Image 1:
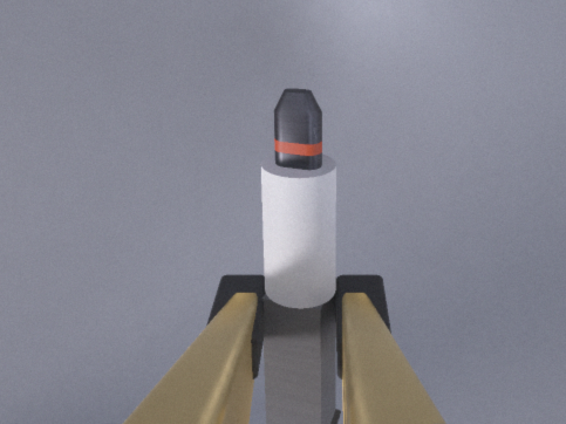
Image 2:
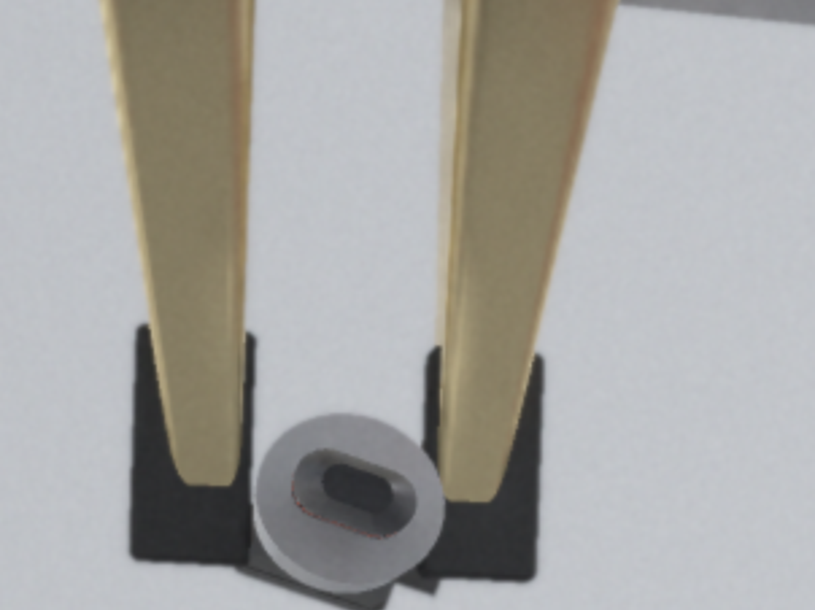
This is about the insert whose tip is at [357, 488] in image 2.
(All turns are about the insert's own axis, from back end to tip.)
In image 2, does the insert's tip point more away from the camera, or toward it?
toward

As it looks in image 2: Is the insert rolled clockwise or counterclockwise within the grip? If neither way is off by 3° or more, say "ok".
clockwise
